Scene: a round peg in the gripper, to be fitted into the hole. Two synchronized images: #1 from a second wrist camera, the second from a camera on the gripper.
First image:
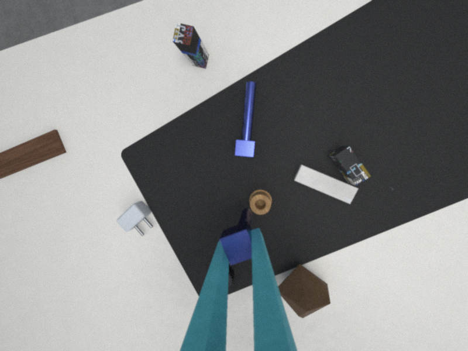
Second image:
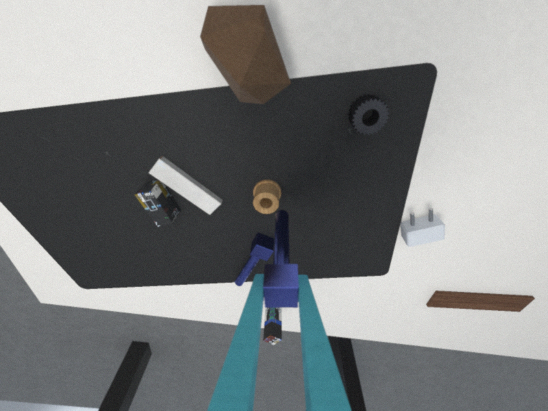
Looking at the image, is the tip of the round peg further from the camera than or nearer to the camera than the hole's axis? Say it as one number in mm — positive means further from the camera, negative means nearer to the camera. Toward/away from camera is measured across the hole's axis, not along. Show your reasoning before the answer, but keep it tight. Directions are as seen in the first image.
The first image: tip at (247, 213), hole at (260, 204)
The second image: tip at (282, 215), hole at (266, 203)
Let g be the gap along the axis, d the offset away from the first image's camera, and s the offset to the right in the first image
s ≈ -14.5 mm
In the first image it looks 10.9 mm out along the axis: 0.26 g + 0.96 d + 0.1 s = 10.9
In the second image it looks 9.0 mm out along the axis: 0.57 g - 0.76 d - 0.31 s = 9.0
Solving: g = 18.4 mm, d = 7.9 mm
So: 7.9
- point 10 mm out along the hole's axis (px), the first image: (260, 206)
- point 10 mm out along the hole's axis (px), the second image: (265, 209)
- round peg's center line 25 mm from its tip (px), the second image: (281, 232)
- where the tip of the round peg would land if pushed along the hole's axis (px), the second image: (282, 204)
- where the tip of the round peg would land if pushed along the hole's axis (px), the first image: (248, 208)
